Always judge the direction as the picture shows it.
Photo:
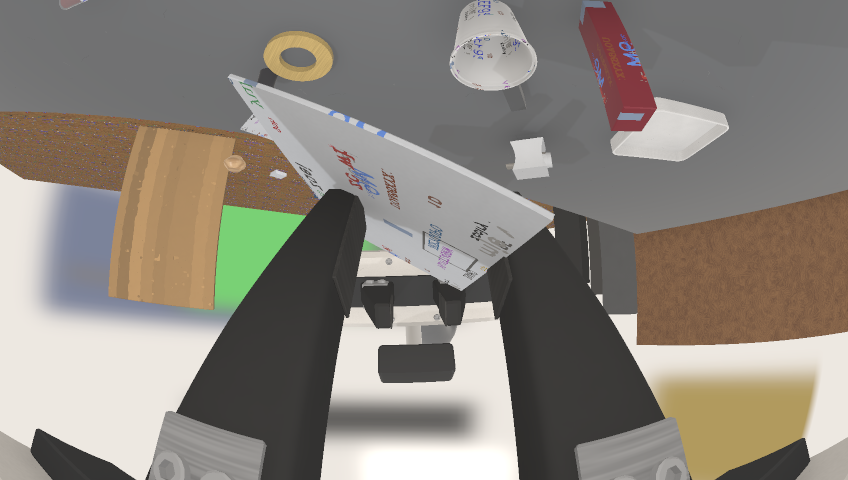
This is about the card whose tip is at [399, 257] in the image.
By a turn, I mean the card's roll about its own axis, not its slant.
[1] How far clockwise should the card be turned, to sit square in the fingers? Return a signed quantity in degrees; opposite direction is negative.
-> -28
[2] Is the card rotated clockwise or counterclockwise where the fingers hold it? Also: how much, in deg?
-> Clockwise, 28 deg
